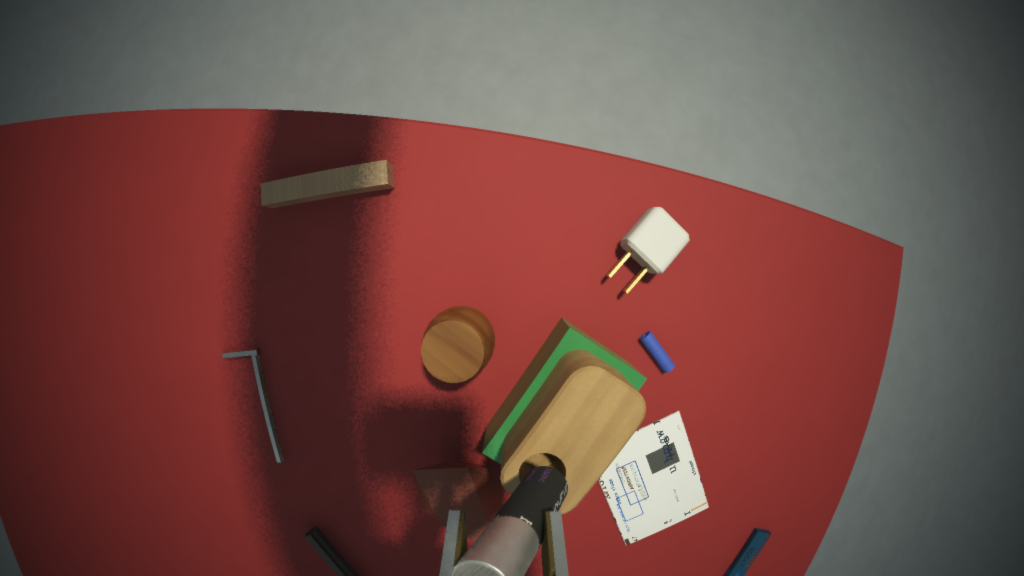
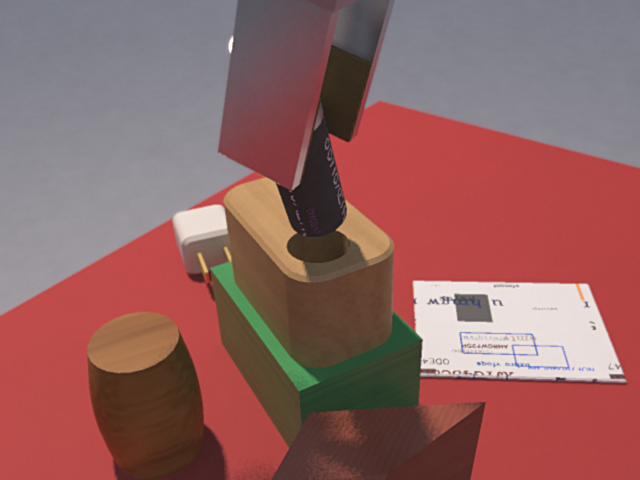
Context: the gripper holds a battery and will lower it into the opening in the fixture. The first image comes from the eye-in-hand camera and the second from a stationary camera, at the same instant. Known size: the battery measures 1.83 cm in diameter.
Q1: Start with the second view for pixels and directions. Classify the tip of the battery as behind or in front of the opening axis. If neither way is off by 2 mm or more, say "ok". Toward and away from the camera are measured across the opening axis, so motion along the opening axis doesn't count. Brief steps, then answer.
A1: The second view: tip at [318, 214], opening at [318, 244]
The first view: tip at [546, 485], opening at [542, 474]
Let g be the gap along the axis, d the offset away from the second view's camera, and s the offset to the right in the second view
s ≈ 0.4 mm
In the second view it looks 9.2 mm out along the axis: 0.83 g + 0.56 d = 9.2
In the first view it looks 0.9 mm across the axis (right is positive): 0.93 d + 0.37 s = 0.9
Solving: g = 10.5 mm, d = 0.8 mm
Final answer: ok
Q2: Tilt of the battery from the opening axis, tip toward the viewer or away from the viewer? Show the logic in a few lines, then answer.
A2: Tip at [318, 214]
10 mm back along its center line: [311, 193]
If it were straight, that would be at [316, 186]
The difference has a component of 4.7 px toward the viewer
At about 1.64 px/mm, that's 4.7 / 1.64 = 2.9 mm
Its rear end leans asin(2.9 / 10) = 17° that way, so its tip points away from the viewer
Final answer: Away
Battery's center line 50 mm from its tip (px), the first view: [500, 557]
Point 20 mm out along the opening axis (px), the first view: [545, 497]
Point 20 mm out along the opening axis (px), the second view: [315, 189]
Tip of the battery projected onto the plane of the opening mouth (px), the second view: [319, 243]
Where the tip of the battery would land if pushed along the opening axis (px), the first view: [544, 473]
